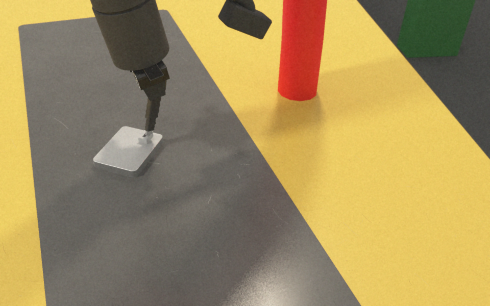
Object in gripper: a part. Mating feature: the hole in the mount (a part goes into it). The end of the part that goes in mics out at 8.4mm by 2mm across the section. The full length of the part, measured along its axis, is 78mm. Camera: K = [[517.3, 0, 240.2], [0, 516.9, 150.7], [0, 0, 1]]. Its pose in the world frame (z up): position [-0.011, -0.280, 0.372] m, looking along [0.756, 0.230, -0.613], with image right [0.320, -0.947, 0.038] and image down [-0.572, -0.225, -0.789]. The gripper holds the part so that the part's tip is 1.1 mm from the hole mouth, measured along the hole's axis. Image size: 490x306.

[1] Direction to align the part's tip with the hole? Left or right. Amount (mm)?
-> 3.3 mm left
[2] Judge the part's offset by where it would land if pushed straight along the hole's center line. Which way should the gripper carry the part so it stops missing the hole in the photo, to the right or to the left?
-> It should carry it to the left.
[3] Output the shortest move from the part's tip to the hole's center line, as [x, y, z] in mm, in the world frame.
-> [0.0, 3.8, 0.0]
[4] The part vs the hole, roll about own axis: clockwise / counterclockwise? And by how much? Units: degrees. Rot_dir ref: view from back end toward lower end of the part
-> Unclear from this view: probably between 30° clockwise and 24° counterclockwise. I'd look again from closer, or from another side.
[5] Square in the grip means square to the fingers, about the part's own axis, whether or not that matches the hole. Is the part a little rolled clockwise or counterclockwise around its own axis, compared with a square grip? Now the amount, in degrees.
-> Unclear from this view: probably between 7° counterclockwise and 61° counterclockwise. I'd look again from closer, or from another side.
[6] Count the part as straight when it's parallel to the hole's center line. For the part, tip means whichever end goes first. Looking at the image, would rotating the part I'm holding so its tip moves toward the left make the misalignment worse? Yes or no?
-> Yes
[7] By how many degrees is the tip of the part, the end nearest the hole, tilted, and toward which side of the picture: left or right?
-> 12° to the left
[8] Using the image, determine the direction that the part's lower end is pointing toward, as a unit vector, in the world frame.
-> [-0.19, 0.14, -0.97]
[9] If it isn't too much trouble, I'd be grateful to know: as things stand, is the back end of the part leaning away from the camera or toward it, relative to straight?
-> Away
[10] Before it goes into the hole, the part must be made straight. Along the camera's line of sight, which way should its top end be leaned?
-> Toward the camera
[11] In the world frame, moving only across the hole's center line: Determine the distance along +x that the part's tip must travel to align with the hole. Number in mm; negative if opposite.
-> 0.0
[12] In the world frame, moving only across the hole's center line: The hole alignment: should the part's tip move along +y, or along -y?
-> +y
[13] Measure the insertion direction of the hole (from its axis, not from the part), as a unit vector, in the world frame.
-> [0.00, 0.00, -1.00]
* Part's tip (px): (148, 134)
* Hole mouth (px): (145, 134)
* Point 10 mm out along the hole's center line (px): (144, 127)
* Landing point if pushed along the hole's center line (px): (148, 135)
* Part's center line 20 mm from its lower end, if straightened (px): (147, 119)
